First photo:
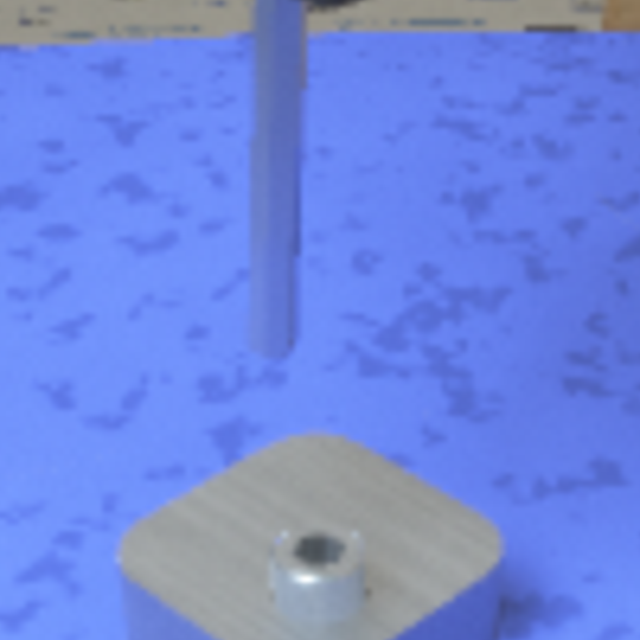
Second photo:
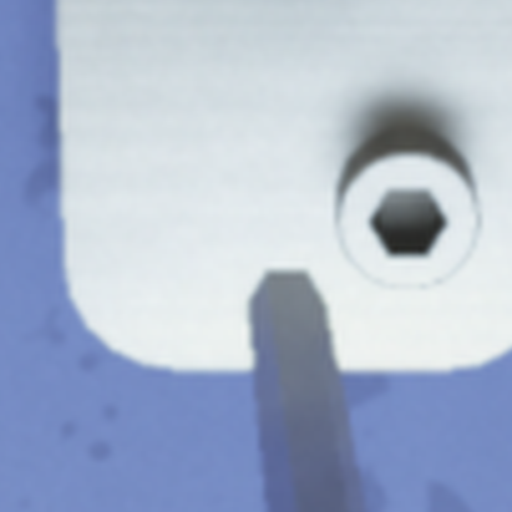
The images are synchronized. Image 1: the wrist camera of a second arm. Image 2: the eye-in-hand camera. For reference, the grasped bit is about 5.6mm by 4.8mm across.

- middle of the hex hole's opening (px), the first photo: (319, 550)
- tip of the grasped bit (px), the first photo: (271, 347)
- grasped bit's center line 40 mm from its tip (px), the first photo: (281, 27)
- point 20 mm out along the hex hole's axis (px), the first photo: (316, 409)
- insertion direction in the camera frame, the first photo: [-0.03, 0.70, 0.71]
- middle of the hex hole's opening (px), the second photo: (408, 222)
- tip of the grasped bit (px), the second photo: (286, 300)
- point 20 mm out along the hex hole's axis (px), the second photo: (414, 307)
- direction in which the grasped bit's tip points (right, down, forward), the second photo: [-0.06, -0.30, 0.95]
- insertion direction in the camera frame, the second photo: [0.00, -0.30, 0.95]
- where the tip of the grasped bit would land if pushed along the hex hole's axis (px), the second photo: (291, 201)
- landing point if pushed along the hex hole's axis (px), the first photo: (277, 511)

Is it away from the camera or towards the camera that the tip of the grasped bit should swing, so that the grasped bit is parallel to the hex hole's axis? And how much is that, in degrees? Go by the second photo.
0°

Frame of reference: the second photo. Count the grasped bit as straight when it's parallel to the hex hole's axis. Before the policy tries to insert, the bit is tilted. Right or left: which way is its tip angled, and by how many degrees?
Left, 4 degrees

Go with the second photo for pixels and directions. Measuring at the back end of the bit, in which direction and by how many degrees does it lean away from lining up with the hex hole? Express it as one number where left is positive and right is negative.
-4°

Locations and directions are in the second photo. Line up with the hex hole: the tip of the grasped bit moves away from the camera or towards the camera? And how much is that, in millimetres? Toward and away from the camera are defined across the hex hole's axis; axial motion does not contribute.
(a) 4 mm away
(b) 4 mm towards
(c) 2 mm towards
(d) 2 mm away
d

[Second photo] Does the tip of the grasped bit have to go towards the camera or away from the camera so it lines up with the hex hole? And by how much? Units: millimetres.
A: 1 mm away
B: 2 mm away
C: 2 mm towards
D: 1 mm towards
B
